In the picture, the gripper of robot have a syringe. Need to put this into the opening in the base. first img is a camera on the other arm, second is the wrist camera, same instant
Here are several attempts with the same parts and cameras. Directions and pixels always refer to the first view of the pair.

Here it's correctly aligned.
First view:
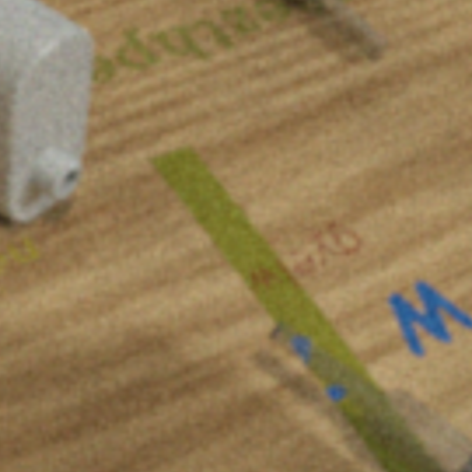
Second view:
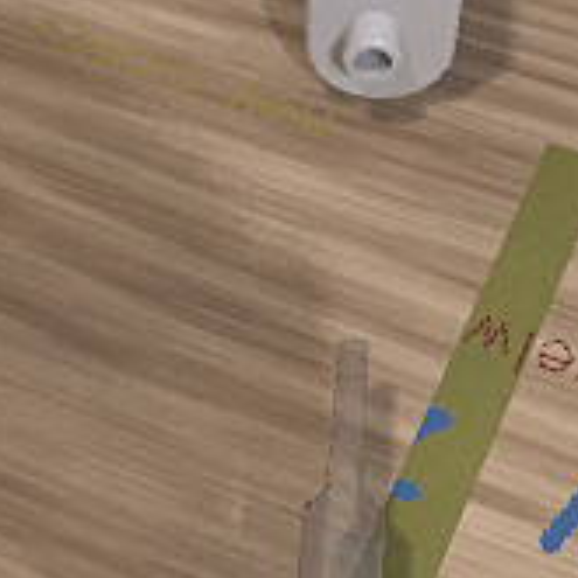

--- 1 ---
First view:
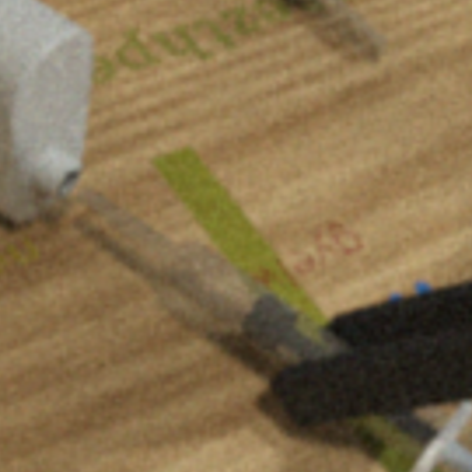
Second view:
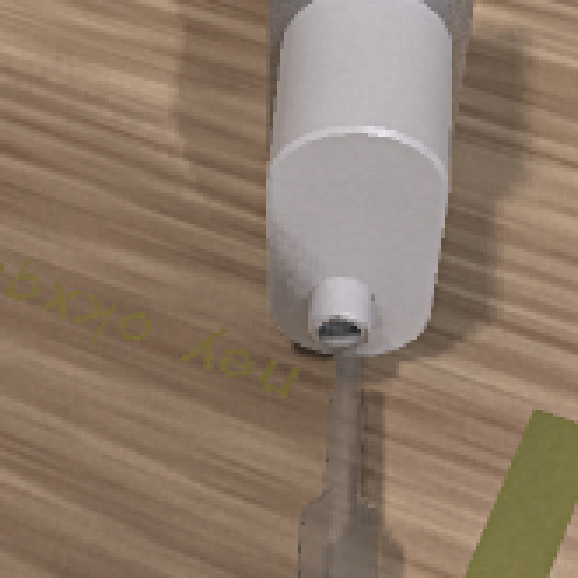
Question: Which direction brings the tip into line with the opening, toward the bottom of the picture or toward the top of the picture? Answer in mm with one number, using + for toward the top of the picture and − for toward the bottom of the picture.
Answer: 0.4
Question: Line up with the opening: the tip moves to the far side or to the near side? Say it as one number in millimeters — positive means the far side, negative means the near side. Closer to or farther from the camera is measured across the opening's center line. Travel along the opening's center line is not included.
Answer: -3.0
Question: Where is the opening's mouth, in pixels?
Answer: [69, 182]
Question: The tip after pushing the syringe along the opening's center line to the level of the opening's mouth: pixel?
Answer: [73, 188]
